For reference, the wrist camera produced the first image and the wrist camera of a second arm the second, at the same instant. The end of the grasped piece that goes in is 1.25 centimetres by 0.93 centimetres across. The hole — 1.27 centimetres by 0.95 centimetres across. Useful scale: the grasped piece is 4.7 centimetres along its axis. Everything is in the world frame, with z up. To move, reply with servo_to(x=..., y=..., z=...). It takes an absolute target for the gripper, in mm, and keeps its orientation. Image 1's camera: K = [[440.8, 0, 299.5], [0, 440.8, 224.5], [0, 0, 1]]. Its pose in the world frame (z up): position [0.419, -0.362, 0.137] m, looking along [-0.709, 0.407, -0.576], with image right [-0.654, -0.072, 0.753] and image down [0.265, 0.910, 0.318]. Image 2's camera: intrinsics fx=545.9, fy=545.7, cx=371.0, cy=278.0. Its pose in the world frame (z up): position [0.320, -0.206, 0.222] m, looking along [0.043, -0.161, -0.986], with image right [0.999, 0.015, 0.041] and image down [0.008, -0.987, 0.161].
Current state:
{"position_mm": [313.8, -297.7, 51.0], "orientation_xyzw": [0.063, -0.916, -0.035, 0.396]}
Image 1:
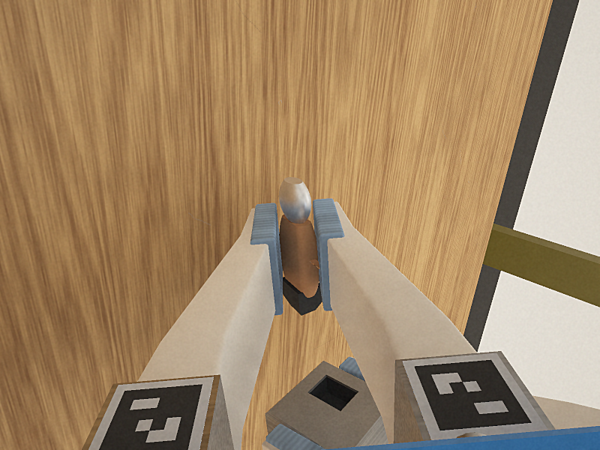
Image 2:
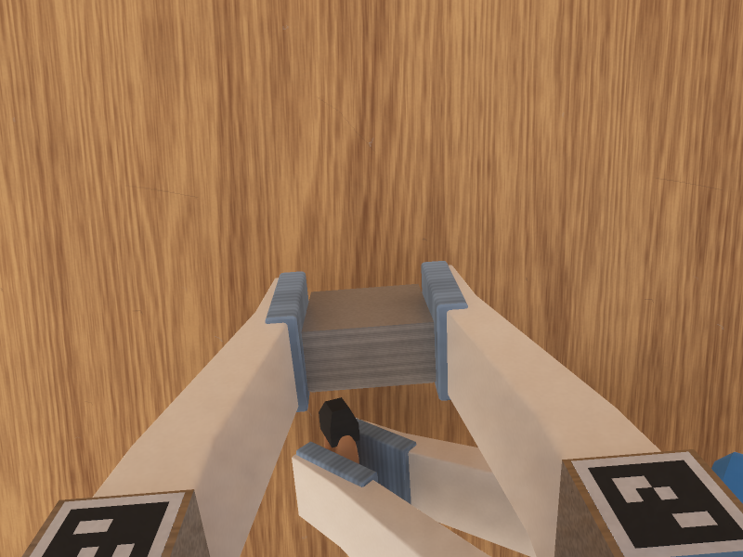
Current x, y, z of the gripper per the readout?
[313.8, -297.7, 51.0]
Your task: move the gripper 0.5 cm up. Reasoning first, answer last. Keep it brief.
Now at [313.8, -297.7, 51.0]
Move by [0.0, 0.0, 5.0]
x: 313.8 + 0.0 = 313.8
y: -297.7 + 0.0 = -297.7
z: 51.0 + 5.0 = 56.0
Answer: servo_to(x=313.8, y=-297.7, z=56.0)
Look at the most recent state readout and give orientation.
[0.063, -0.916, -0.035, 0.396]
